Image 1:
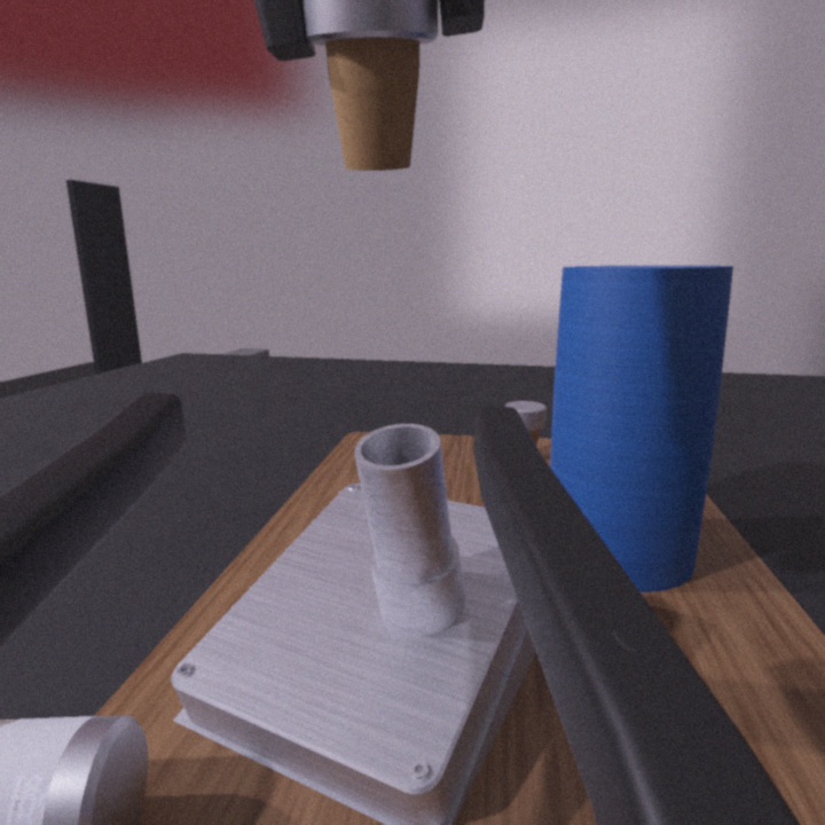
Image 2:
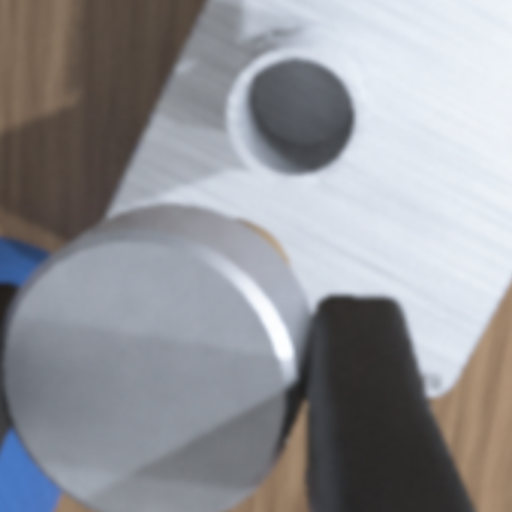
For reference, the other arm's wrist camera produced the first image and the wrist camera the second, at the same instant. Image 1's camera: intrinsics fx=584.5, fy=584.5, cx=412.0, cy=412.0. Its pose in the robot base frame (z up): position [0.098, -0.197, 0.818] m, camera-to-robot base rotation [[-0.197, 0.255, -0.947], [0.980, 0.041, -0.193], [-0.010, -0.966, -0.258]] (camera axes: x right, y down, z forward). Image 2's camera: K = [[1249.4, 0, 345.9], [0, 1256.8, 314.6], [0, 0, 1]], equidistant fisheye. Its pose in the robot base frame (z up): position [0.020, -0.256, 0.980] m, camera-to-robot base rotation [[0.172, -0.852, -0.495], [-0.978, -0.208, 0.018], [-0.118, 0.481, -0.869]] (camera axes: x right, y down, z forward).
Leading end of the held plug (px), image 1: (377,167)
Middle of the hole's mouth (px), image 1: (397,445)
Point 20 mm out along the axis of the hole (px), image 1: (387,385)
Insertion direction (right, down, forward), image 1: [0.12, 0.88, 0.46]
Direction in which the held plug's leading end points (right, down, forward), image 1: [0.02, 0.88, 0.48]
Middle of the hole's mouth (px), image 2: (296,117)
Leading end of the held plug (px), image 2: (229,280)
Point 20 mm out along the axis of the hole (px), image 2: (290,131)
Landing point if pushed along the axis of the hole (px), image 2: (268,179)
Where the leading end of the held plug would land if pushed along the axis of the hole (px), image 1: (414,424)

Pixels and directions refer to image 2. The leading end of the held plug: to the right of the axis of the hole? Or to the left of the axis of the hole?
Left

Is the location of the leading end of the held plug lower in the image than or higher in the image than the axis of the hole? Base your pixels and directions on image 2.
Lower

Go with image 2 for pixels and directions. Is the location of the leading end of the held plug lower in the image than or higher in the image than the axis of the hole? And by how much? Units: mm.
11.7 mm lower

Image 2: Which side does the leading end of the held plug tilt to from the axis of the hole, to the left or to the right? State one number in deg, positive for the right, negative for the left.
6

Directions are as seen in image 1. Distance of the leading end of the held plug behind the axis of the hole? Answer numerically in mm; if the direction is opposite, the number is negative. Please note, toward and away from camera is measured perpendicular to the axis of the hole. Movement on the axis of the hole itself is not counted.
11.3
